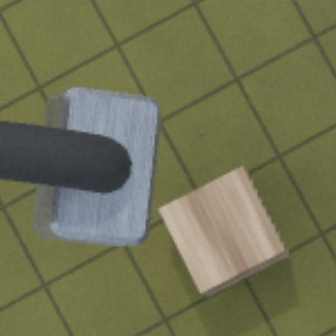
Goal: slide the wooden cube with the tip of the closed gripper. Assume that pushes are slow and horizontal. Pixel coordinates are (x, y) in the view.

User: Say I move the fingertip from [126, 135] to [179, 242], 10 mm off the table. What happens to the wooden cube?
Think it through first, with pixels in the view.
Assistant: In the view, it goes mostly down.
The center of mass is at [225, 232].
The push's line passes left of the center of mass.
Pushing down, left of the center of mass, turns it counterclockwise.
Answer: It slides, and turns counterclockwise by about 30° (seen from above).
